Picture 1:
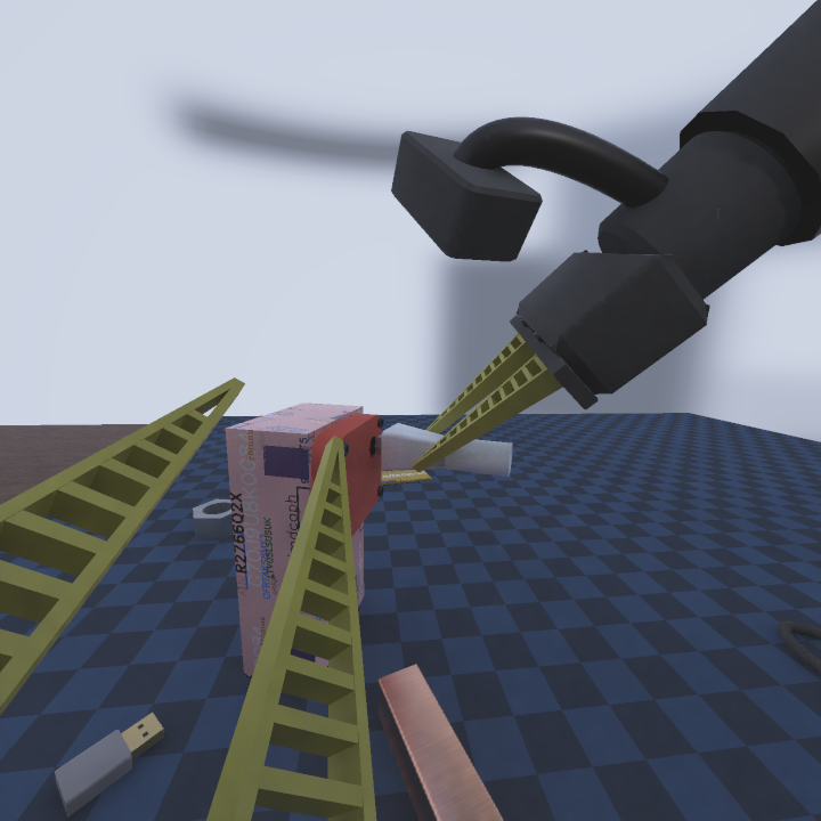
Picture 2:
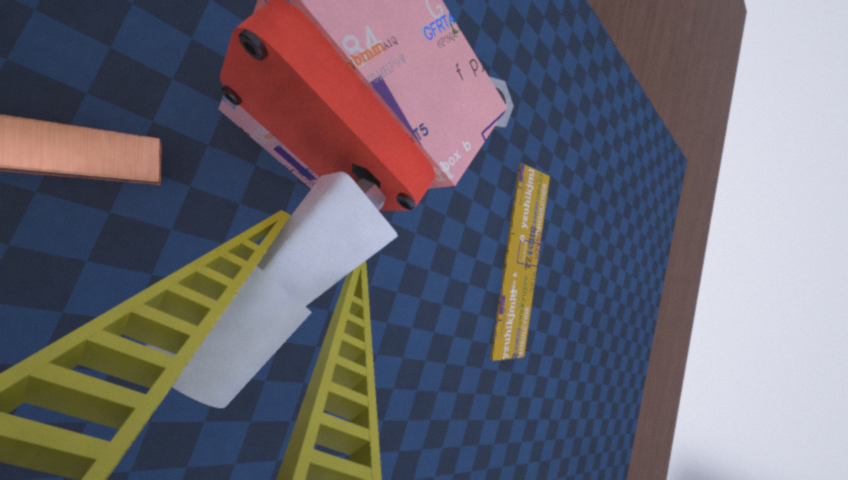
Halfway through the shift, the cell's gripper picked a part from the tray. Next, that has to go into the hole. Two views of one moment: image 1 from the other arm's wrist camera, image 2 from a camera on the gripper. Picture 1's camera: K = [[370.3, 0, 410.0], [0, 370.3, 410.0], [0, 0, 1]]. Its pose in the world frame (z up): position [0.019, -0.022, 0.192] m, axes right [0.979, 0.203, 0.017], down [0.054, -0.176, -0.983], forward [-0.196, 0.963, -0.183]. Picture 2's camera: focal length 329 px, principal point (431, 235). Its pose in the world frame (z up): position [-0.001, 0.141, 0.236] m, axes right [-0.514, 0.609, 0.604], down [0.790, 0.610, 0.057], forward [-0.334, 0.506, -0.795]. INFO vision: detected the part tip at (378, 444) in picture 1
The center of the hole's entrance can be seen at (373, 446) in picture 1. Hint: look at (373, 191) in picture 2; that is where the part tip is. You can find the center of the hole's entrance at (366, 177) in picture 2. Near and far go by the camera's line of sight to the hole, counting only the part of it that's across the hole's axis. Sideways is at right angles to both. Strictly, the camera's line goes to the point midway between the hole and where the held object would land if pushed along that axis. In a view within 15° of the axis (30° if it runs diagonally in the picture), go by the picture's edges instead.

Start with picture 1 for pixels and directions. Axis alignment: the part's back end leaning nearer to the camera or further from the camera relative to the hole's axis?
nearer
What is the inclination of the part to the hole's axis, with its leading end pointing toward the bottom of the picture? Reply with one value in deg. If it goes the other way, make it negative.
-2
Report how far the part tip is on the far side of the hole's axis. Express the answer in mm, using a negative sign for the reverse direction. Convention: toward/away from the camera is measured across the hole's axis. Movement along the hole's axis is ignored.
5.0
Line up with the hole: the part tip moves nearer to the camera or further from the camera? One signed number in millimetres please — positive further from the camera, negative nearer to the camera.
-5.0
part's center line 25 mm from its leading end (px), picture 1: (420, 449)
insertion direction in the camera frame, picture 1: [-0.98, -0.05, 0.20]
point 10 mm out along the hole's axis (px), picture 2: (348, 199)
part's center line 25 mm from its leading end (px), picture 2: (321, 243)
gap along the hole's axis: 1.8 mm
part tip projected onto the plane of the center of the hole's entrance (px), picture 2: (376, 187)
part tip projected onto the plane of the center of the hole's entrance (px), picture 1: (375, 444)
